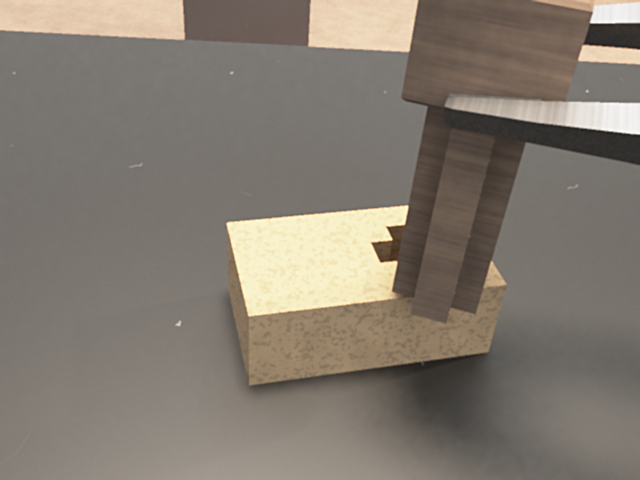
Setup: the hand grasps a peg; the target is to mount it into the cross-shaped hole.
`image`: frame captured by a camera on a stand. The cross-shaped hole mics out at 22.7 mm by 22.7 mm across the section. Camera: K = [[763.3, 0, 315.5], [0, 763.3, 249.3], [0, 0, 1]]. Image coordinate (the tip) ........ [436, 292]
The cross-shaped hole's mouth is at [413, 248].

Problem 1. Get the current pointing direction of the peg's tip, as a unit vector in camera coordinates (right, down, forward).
[-0.09, 0.79, 0.61]
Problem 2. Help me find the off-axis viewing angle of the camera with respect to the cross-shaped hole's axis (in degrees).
53°
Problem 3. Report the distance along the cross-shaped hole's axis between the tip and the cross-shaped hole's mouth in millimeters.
0.6 mm
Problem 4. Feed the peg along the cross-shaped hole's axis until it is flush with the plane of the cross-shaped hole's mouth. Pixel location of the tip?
[435, 293]
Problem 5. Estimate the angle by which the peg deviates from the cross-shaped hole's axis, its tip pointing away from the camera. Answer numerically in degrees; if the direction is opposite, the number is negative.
-1
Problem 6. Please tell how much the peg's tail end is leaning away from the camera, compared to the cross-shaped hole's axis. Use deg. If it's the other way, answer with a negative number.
1
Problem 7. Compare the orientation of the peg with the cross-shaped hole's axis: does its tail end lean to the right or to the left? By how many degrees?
Right, 2°
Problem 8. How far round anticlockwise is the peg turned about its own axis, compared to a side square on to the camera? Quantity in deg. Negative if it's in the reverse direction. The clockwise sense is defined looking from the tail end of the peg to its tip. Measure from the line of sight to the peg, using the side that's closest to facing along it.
-2
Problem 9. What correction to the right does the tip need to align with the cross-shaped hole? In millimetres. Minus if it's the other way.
-8.3
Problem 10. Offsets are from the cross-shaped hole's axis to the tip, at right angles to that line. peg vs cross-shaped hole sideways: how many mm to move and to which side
8.3 mm, left
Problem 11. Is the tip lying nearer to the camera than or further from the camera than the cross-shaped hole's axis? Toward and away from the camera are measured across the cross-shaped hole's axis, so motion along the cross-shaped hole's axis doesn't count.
Nearer
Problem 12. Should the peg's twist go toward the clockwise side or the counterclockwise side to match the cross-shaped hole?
counterclockwise
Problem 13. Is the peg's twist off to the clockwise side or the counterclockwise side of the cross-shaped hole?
clockwise
